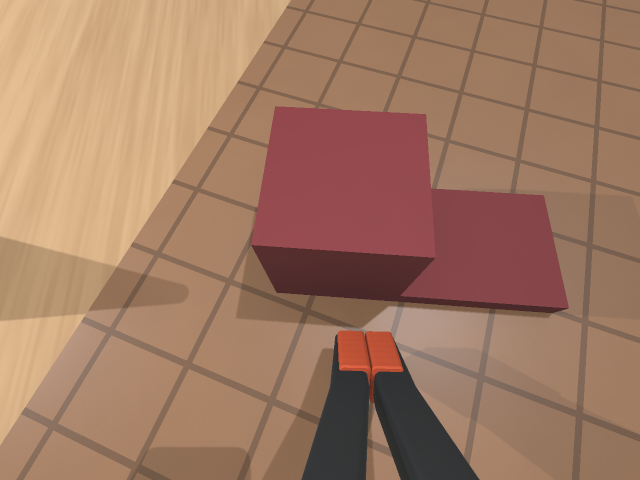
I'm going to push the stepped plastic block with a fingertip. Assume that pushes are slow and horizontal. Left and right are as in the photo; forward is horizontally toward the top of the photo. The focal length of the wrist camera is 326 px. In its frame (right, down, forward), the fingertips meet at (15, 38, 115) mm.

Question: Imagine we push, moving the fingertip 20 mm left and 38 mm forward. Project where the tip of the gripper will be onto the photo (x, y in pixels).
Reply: (308, 247)

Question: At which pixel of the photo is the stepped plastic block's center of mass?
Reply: (369, 221)

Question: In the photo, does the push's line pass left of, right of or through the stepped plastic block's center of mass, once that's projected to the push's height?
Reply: Left of it

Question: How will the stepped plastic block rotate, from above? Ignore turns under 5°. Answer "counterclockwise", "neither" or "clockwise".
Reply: clockwise

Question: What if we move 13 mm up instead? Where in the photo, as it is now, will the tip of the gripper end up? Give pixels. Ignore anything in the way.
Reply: (368, 343)

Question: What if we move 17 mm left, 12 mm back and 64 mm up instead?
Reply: (307, 387)

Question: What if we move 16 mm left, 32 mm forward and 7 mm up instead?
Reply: (317, 253)

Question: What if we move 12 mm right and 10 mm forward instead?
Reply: (396, 319)
